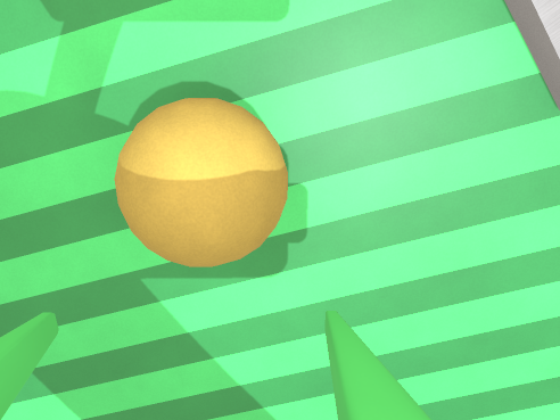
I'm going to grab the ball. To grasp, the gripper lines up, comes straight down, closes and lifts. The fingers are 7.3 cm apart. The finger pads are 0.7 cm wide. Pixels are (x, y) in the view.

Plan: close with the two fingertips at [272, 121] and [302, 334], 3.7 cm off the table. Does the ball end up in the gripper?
No
